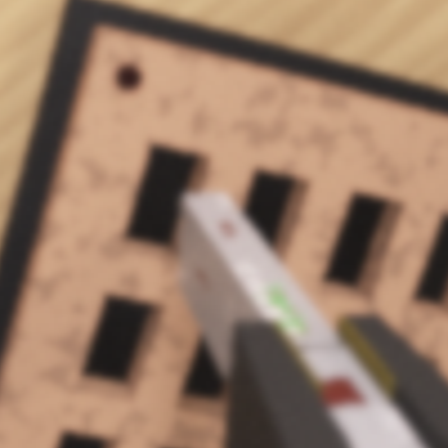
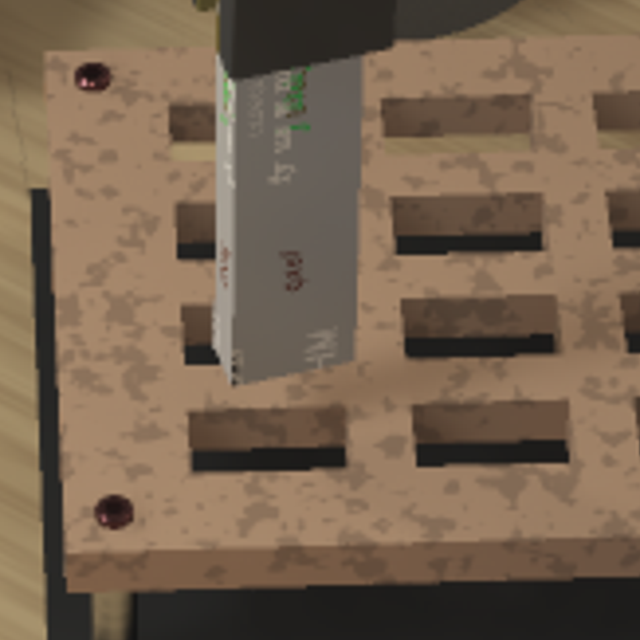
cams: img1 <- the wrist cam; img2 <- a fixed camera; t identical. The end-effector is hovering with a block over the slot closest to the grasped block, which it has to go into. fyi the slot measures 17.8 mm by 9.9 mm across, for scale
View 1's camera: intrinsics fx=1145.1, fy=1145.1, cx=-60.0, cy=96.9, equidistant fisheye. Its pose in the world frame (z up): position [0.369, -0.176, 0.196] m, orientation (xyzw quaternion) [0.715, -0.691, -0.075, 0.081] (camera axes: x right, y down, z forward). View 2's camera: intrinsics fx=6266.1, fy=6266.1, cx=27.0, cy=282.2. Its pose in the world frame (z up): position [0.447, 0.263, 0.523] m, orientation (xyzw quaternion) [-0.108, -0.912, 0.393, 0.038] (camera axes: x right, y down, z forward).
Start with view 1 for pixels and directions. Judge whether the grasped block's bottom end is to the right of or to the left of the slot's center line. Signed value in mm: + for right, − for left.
3.9

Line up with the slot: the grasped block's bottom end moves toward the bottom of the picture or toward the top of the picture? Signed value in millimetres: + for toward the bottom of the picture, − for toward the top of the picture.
-2.9

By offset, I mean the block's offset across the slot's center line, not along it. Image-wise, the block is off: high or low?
Low

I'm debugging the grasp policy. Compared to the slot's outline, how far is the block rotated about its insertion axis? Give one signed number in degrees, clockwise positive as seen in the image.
-15°

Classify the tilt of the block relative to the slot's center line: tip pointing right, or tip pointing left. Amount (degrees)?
0°
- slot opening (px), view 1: [165, 203]
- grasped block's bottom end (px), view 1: [200, 239]
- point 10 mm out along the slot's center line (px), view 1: [178, 224]
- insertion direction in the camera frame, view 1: [0.00, -0.22, 0.98]
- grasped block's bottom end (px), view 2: [284, 357]
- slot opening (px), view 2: [269, 439]
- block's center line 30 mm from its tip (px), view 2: [288, 156]
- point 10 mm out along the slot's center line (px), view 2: [270, 375]
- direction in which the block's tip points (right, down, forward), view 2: [0.02, 0.73, 0.69]
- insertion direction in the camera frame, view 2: [0.02, 0.73, 0.69]
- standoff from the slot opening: 8.4 mm
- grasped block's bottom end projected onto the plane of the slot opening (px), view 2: [283, 411]
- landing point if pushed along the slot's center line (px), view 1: [188, 220]
